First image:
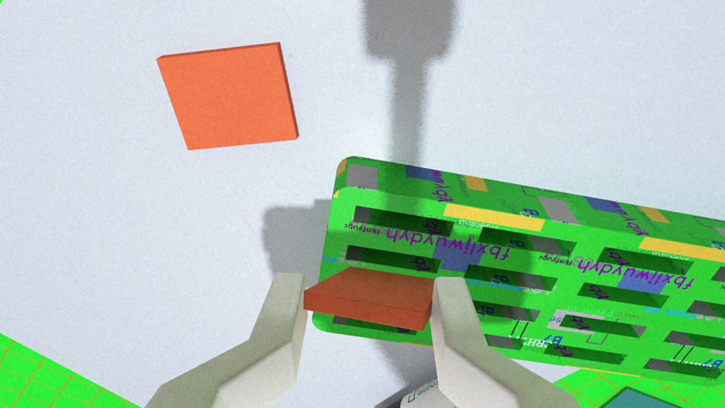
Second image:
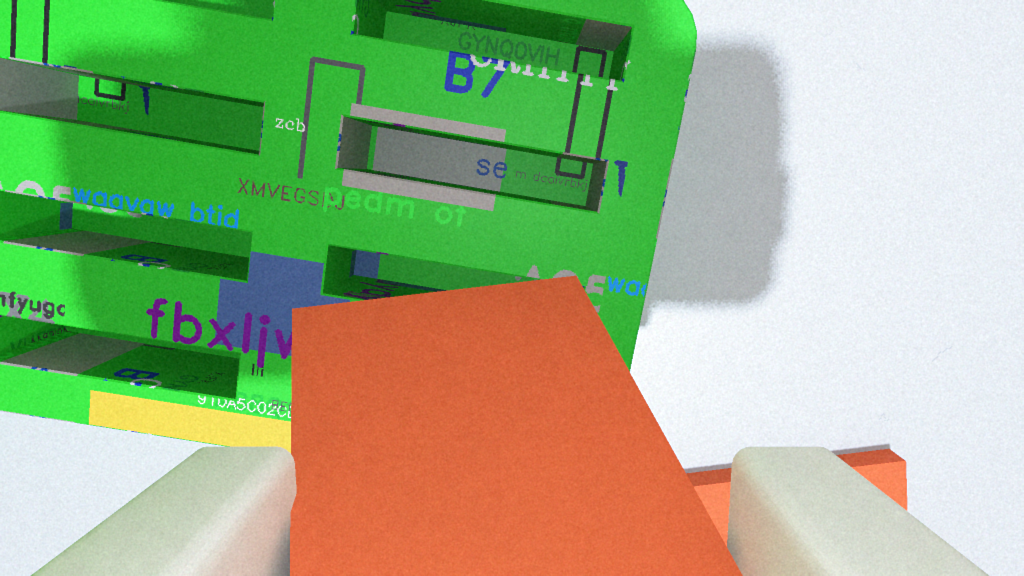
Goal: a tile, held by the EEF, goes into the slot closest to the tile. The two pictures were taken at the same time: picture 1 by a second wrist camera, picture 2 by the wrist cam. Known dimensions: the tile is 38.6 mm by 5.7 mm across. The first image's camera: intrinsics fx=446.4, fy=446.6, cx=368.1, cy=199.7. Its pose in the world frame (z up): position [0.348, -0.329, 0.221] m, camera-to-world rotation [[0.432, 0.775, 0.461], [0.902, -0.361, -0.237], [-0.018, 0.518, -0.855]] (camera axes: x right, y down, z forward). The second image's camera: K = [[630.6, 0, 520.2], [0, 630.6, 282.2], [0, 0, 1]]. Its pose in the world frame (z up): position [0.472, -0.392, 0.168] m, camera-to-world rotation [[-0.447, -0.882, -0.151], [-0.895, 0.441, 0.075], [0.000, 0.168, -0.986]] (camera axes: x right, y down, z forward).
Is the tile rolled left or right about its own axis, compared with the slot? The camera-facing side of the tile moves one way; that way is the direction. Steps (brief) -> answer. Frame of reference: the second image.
Across its leading end, its midline runs from (295, 324) to (573, 290)
Matched to the slot, that would run from (293, 305) to (569, 307)
So it's rolled about 10° left
Final answer: Left
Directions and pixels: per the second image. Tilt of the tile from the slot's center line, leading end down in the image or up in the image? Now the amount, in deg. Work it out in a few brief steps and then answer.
Leading end at (442, 306)
30 mm back along its center line: (492, 492)
If it were straight, that would be at (401, 373)
The difference has a component of 138.4 px down in the image
At about 9.75 px/mm, that's 138.4 / 9.75 = 14.2 mm
Its tail end leans asin(14.2 / 30) = 28° that way, so its leading end points up in the image
Final answer: Up, 28°
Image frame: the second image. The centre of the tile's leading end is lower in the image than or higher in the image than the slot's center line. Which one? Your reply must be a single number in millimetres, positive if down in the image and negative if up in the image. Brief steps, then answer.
Leading end at (442, 306), slot at (452, 290)
Gap along the axis ≈ 12.8 mm
Pushed straight in, it lands at (452, 289)
Its miss has a component of 0.9 px up in the image
Scale that way ≈ 6.22 px/mm
Offset = 0.9 / 6.22 = 0.1 mm
Final answer: -0.1
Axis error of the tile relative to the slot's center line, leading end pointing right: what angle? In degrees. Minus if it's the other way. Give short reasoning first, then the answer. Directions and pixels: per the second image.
Leading end at (442, 306)
30 mm back along its center line: (492, 492)
If it were straight, that would be at (401, 373)
The difference has a component of 82.3 px right
At about 10.32 px/mm, that's 82.3 / 10.32 = 8.0 mm
Its tail end leans asin(8.0 / 30) = 15° that way, so its leading end points left
Final answer: -15
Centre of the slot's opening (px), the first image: (393, 259)
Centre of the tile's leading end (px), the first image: (394, 279)
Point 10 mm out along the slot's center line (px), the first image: (394, 275)
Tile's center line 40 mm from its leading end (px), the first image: (367, 304)
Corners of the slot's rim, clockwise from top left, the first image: (348, 245), (441, 260), (437, 273), (345, 259)
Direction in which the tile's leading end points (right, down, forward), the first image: [0.27, -0.02, 0.96]
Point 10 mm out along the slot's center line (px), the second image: (445, 303)
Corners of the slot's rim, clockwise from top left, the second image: (327, 245), (583, 287), (574, 334), (322, 293)
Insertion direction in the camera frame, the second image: [0.00, -0.17, 0.99]
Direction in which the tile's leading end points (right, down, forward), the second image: [-0.27, -0.61, 0.75]
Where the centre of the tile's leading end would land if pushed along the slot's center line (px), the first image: (393, 259)
